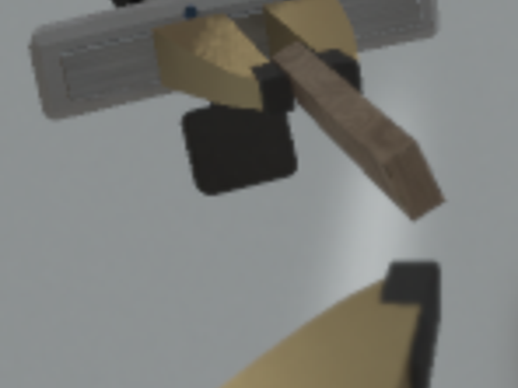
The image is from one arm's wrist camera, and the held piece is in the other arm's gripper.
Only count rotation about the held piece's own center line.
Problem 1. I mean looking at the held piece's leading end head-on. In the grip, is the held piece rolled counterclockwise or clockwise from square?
counterclockwise
